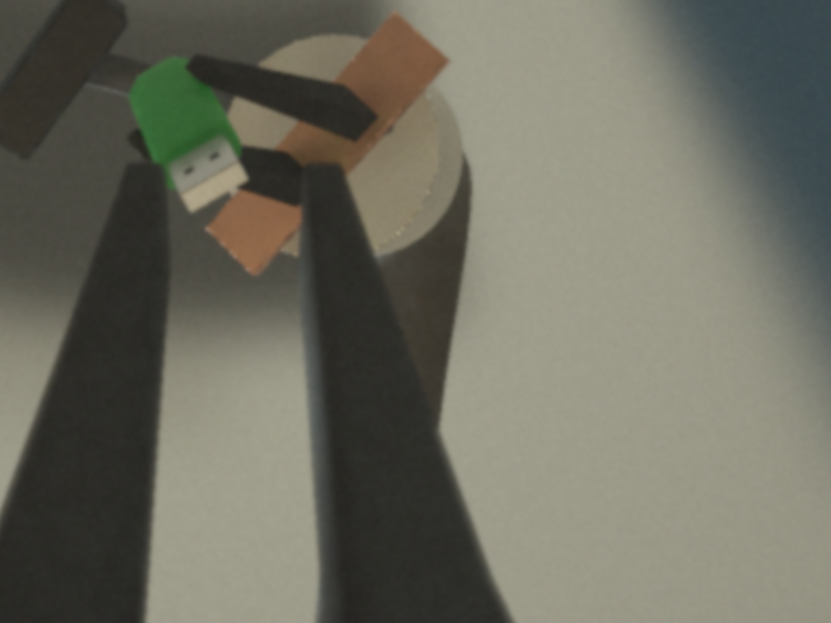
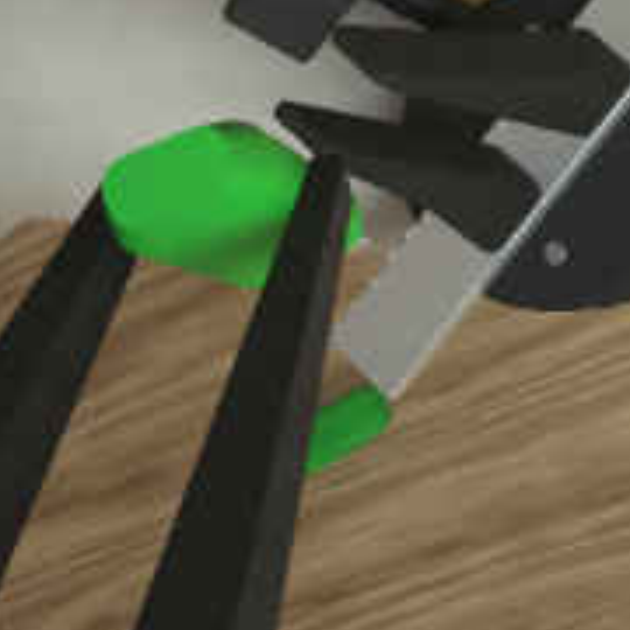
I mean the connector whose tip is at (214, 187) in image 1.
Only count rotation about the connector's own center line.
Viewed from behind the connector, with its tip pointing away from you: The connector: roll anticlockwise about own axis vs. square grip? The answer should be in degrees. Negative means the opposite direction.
22
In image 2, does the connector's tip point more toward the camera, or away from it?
Away
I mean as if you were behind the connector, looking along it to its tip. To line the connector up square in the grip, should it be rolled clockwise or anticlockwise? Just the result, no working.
Clockwise
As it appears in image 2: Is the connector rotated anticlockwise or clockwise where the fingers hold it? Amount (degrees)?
Anticlockwise, 22°
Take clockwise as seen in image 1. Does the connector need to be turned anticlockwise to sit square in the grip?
Yes
